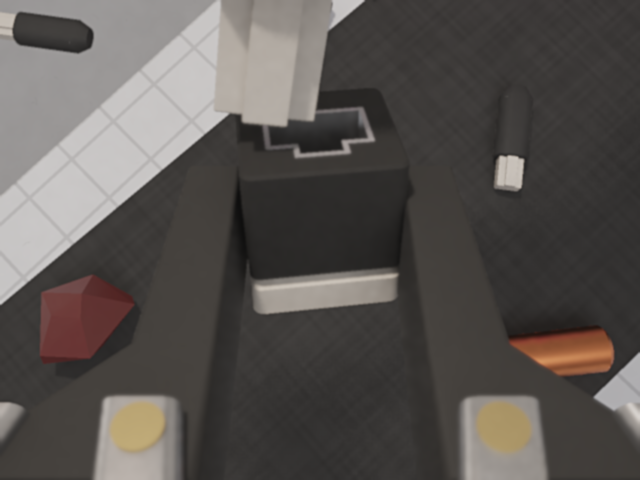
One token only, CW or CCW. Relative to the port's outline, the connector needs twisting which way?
CCW

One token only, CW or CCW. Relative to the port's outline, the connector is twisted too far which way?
CW

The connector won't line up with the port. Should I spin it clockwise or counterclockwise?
Spin it 2.3° counterclockwise.

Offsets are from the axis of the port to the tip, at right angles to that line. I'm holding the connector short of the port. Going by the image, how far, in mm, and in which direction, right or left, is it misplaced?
6 mm, left

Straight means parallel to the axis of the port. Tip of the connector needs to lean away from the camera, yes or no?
Yes

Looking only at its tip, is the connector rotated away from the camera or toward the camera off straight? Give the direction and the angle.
Toward the camera, 5.7°

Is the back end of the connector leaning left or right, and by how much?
Right, 9.6°

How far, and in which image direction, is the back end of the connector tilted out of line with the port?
9.6° to the right

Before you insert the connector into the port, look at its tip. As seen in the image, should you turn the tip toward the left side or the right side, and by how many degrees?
The right side, 9.6 degrees
